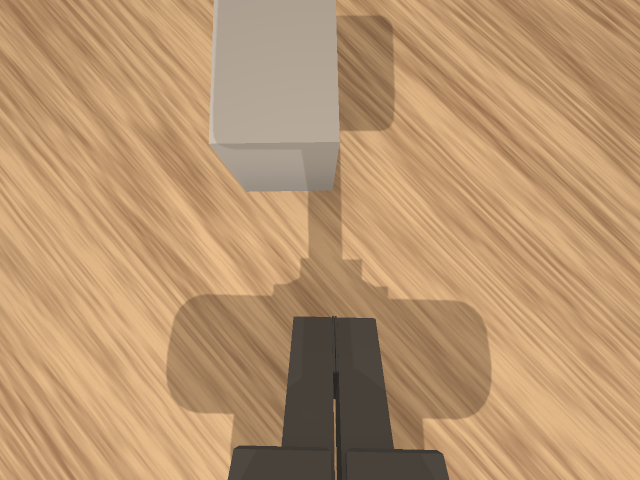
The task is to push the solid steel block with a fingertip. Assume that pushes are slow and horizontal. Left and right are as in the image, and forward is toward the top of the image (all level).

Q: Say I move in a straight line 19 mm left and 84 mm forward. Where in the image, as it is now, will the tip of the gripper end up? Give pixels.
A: [283, 114]

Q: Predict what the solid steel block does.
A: It slides along with almost no turn.
